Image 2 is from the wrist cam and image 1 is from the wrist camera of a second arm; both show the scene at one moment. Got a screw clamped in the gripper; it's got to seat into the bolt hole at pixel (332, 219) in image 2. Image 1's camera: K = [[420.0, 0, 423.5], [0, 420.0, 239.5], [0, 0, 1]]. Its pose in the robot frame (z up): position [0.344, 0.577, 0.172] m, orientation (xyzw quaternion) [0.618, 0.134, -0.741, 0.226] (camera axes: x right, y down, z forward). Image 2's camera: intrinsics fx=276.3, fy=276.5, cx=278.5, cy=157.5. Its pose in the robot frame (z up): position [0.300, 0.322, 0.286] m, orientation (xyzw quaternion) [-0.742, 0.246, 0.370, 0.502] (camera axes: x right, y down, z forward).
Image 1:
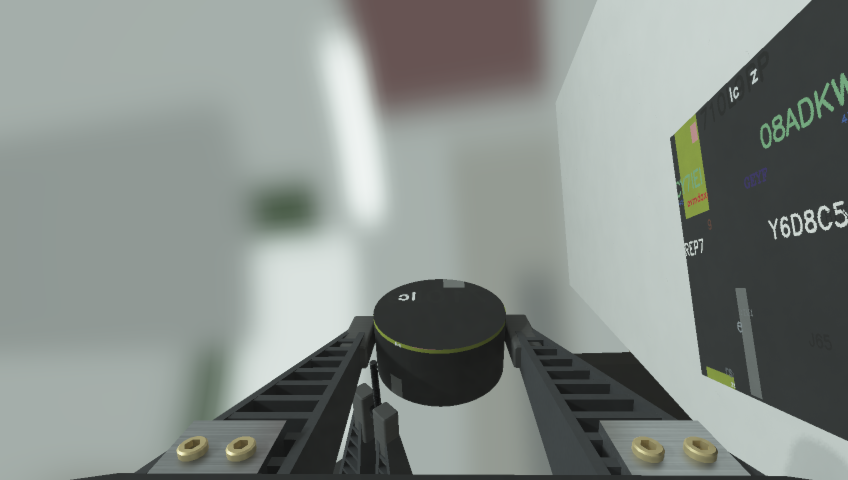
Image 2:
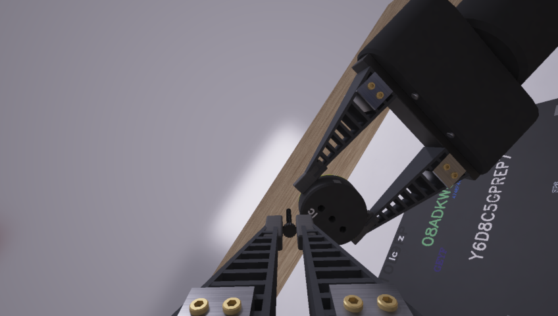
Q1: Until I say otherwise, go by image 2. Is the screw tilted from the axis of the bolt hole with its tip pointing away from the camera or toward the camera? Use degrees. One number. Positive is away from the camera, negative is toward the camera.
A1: -1

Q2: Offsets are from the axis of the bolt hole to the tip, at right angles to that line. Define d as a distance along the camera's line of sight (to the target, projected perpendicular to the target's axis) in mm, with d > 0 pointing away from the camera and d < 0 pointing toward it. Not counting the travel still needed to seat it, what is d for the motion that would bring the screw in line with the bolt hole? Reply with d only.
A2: 16.4

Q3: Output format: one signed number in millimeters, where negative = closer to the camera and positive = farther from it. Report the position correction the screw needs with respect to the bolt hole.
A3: 16.4

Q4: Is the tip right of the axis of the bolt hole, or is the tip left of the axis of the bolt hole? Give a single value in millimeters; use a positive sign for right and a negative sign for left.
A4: -24.6

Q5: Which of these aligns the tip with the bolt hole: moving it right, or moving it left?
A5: Right

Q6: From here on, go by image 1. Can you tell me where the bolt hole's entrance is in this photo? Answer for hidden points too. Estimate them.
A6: (442, 359)

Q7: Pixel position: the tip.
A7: (373, 362)

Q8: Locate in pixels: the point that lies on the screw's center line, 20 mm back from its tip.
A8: (377, 402)

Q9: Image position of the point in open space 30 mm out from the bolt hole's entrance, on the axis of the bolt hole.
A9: (443, 425)

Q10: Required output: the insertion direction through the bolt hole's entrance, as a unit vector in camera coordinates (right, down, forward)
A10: [-0.03, -0.93, -0.37]

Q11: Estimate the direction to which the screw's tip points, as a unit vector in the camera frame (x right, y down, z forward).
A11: [-0.04, -0.92, -0.38]

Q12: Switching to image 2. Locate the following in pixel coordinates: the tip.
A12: (288, 210)

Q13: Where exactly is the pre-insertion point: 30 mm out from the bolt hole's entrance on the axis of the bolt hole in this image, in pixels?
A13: (341, 242)

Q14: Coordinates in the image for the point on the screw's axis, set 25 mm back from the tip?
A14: (289, 230)

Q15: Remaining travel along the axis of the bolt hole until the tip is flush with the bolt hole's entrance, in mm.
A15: 10.8 mm

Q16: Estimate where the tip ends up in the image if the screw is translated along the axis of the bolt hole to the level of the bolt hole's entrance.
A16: (288, 204)

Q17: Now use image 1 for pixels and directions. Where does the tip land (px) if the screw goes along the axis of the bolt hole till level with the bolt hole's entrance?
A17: (371, 338)

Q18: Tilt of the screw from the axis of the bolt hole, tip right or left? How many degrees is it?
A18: Left, 1°
